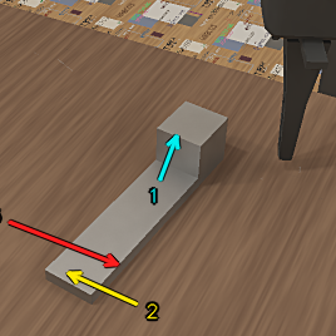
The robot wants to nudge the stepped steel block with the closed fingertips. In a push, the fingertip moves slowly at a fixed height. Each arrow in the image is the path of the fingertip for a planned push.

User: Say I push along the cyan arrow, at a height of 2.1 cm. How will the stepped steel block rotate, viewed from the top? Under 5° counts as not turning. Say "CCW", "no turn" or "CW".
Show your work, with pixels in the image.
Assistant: The push goes from (160, 179) to (176, 136).
In the image, it goes mostly up.
The center of mass is at (164, 178). Projected to the push's height, it's at (164, 169).
The push's line passes through the center of mass.
Pushing up, through the center of mass, slides it with almost no turn.
Answer: no turn
